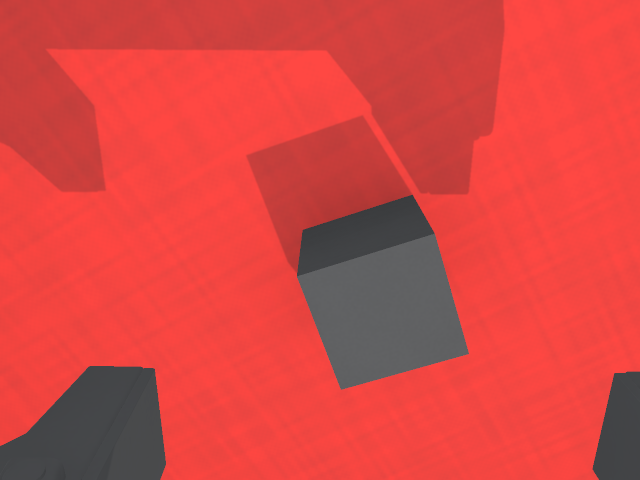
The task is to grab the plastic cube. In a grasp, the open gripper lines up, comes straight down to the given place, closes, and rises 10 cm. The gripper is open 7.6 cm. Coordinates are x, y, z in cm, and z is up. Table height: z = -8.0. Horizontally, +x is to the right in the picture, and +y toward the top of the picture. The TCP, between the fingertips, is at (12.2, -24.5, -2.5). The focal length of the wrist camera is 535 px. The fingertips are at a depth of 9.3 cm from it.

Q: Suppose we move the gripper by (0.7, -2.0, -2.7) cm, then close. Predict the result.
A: It slips out as the fingers close.
